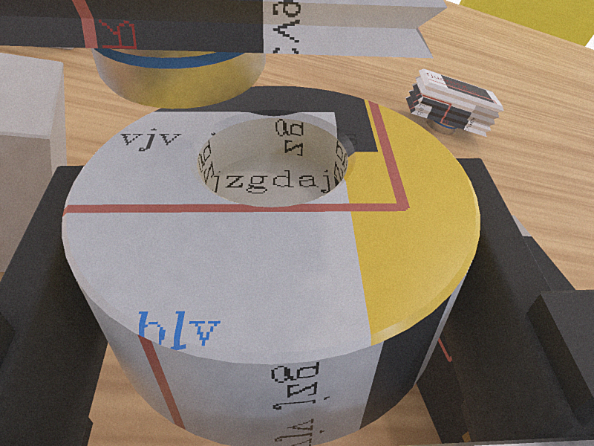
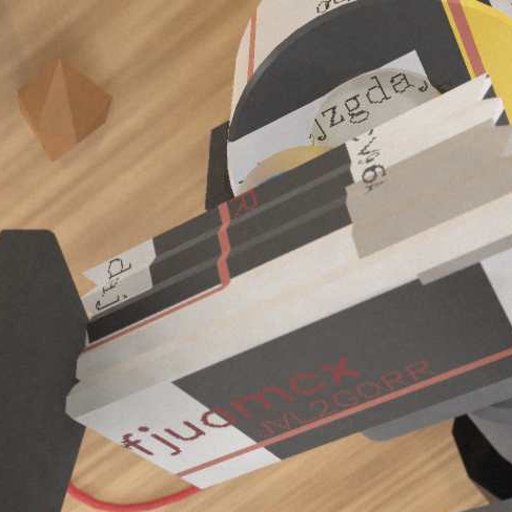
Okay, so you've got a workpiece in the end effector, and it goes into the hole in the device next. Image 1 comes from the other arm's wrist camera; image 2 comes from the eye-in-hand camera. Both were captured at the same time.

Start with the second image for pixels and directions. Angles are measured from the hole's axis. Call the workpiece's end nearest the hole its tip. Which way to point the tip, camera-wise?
Away from the camera.
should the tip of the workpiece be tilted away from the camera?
yes
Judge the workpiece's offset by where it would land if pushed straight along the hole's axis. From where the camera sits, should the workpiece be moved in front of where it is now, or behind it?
in front
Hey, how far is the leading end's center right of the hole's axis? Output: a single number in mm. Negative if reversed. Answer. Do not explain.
-12.1
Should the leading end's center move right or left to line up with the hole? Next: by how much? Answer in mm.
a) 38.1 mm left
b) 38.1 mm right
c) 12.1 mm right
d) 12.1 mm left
c
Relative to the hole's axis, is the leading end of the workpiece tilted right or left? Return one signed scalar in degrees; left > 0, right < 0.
2
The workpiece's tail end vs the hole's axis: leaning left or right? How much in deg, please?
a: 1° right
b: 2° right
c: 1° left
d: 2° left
b
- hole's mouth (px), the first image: (272, 152)
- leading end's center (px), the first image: (184, 66)
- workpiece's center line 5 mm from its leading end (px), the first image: (179, 29)
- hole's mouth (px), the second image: (383, 143)
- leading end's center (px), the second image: (310, 206)
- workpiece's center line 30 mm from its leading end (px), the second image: (331, 374)
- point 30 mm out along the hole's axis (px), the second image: (409, 277)
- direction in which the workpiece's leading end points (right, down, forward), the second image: [-0.13, -0.76, 0.64]
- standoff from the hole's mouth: 11.8 mm
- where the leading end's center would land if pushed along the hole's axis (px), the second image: (308, 159)
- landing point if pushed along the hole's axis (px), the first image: (196, 140)
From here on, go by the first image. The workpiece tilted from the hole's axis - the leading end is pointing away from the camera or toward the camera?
away
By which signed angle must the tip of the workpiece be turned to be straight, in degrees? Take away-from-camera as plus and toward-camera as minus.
-3°
